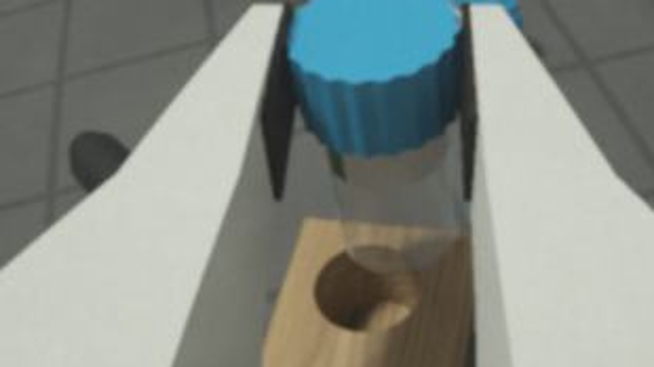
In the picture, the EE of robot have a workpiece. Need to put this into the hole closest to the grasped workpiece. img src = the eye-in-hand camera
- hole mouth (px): (367, 286)
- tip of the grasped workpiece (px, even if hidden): (399, 233)
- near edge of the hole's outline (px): (374, 331)
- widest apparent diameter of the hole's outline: 108 px
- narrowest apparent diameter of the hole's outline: 87 px
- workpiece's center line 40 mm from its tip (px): (375, 61)
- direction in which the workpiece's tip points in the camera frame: [0.04, 0.70, 0.71]
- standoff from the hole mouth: 14.4 mm
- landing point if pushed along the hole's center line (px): (406, 279)

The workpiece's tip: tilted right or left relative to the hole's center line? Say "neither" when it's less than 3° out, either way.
neither
